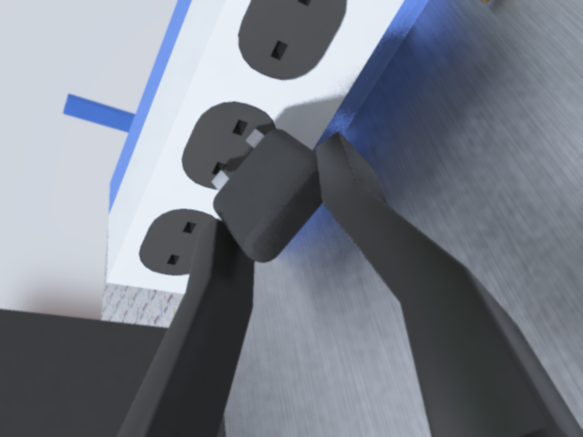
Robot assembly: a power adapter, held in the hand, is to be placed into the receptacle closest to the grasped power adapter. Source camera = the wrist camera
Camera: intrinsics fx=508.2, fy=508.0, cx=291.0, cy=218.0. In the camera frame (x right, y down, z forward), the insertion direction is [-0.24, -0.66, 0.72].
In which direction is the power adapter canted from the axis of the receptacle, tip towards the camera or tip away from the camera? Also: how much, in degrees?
away, 11°

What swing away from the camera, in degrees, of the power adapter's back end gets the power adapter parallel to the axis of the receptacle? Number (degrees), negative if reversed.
11

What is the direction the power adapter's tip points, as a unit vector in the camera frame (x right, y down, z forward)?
[-0.43, -0.43, 0.80]

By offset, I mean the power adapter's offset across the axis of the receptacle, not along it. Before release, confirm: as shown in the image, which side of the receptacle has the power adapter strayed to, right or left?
Right

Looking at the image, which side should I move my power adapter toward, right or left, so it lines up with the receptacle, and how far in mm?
Left, 1.8 mm

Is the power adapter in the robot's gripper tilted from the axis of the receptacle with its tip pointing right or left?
left

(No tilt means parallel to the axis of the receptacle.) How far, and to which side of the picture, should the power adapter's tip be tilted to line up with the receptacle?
14° to the right

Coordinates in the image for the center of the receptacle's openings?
(229, 148)

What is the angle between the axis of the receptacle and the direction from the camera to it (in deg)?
35°

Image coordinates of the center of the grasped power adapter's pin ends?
(236, 157)

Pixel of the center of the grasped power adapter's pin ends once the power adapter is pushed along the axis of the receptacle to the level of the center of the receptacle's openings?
(233, 149)

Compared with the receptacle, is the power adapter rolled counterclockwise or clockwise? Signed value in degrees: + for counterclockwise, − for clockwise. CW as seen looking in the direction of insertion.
-22

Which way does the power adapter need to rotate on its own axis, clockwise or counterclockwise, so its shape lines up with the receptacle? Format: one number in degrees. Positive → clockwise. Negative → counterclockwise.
-22

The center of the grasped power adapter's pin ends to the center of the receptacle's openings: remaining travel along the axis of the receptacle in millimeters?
6.3 mm

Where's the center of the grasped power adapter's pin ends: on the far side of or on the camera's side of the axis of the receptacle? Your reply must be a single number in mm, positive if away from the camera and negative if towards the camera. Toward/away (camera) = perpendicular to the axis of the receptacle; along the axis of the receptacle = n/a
0.7
